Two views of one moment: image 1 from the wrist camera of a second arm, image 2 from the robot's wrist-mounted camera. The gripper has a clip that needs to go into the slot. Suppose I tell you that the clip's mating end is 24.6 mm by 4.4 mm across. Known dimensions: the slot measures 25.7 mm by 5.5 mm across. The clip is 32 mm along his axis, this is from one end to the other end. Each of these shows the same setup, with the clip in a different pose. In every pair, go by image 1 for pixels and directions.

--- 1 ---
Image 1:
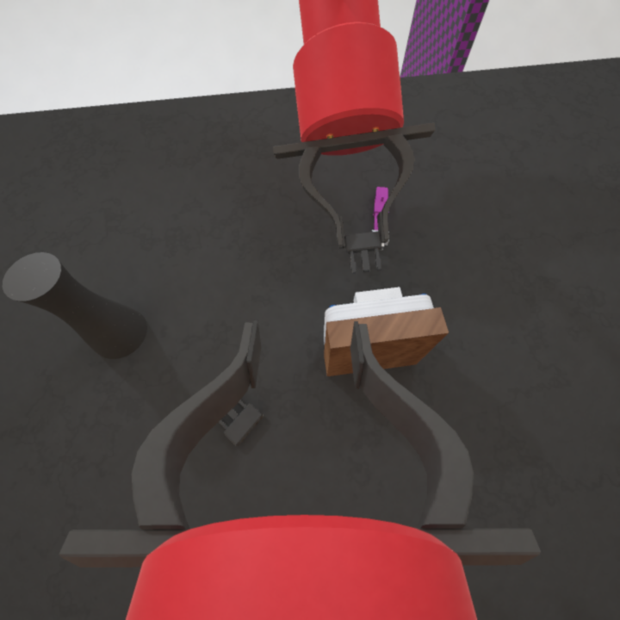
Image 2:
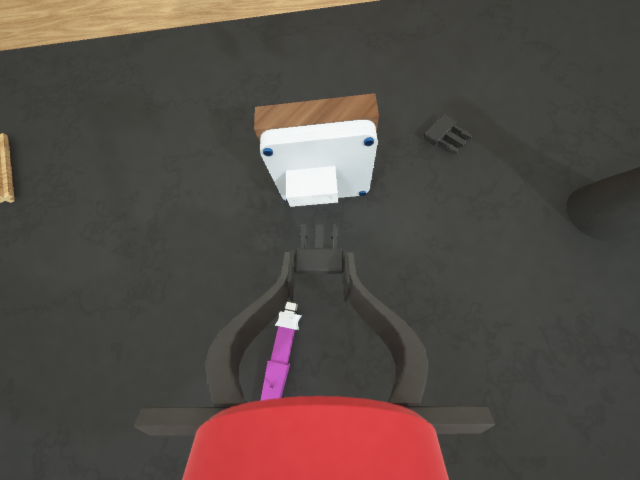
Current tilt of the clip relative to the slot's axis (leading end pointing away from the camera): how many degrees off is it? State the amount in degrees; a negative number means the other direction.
8
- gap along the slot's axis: 19.6 mm

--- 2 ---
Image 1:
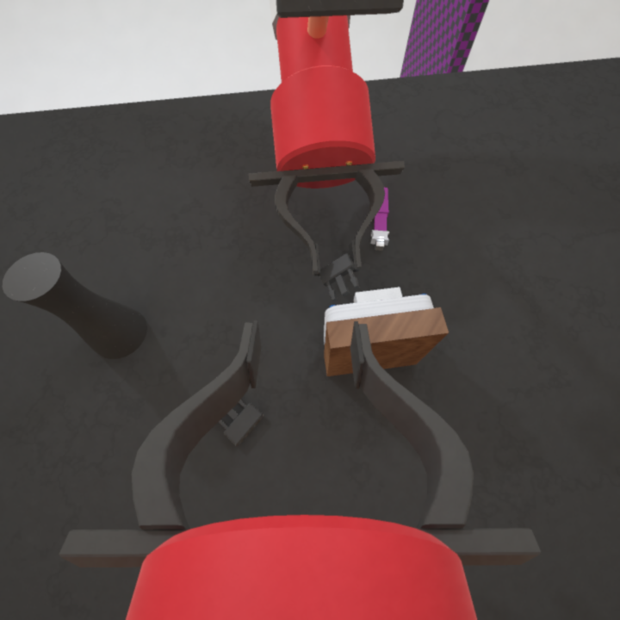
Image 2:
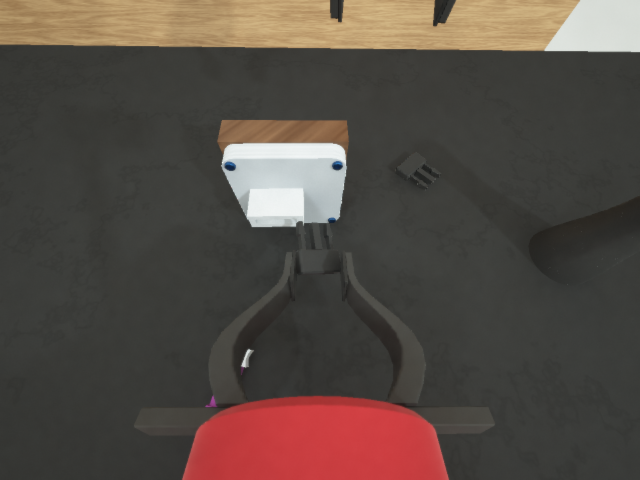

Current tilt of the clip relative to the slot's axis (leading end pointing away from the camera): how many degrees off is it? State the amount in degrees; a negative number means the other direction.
-8
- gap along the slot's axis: 2.4 mm

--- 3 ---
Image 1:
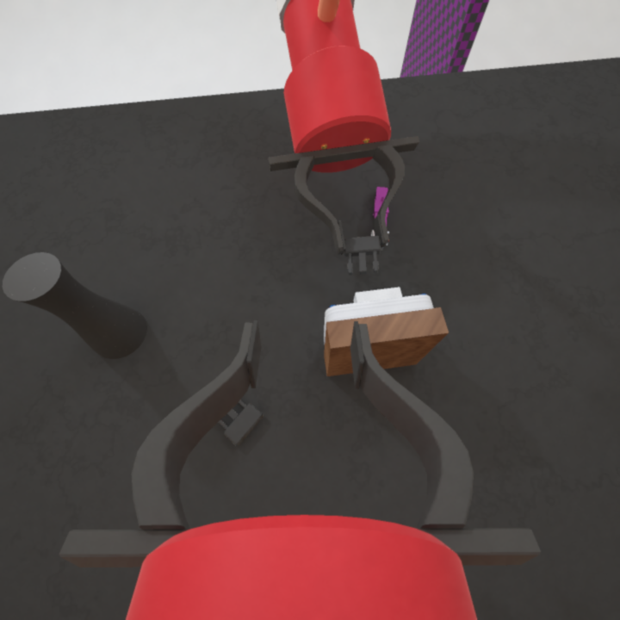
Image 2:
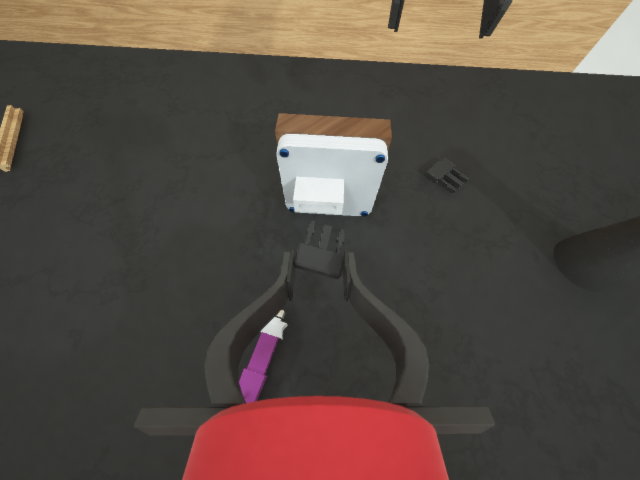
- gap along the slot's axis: 17.3 mm

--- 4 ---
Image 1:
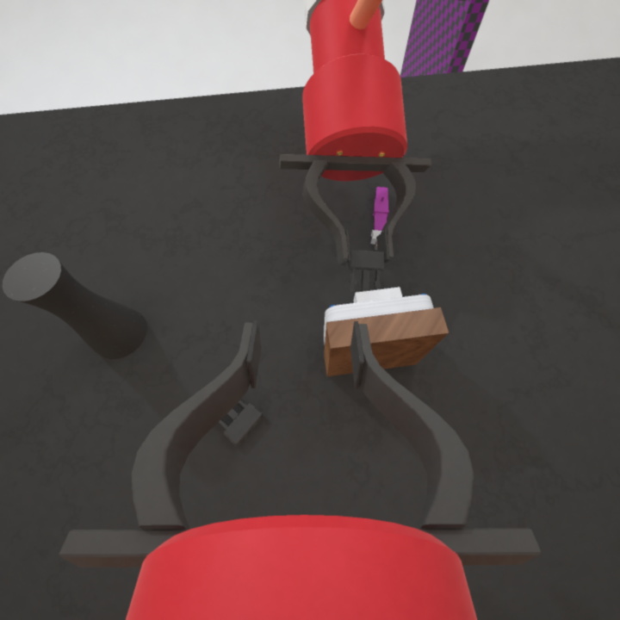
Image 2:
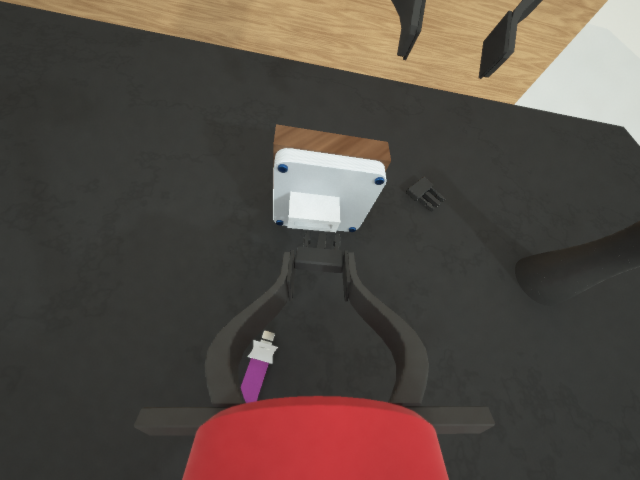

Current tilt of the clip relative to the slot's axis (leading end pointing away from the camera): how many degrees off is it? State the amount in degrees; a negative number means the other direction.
20
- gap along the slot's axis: 4.7 mm

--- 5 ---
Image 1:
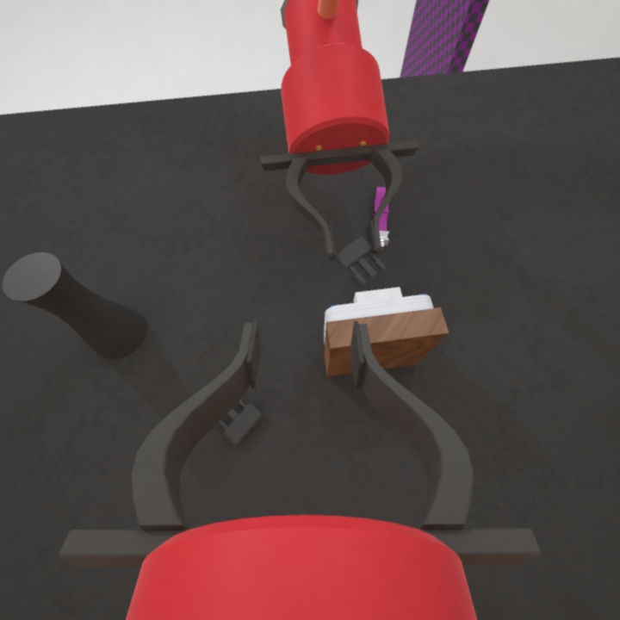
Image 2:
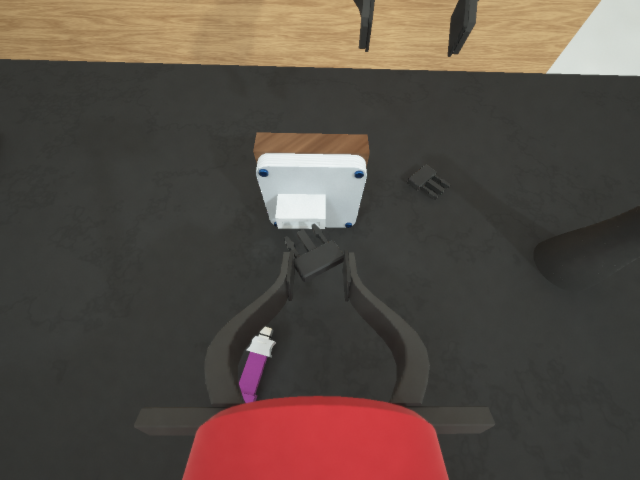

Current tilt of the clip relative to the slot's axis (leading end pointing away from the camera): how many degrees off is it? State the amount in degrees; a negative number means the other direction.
16
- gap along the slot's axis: 10.9 mm
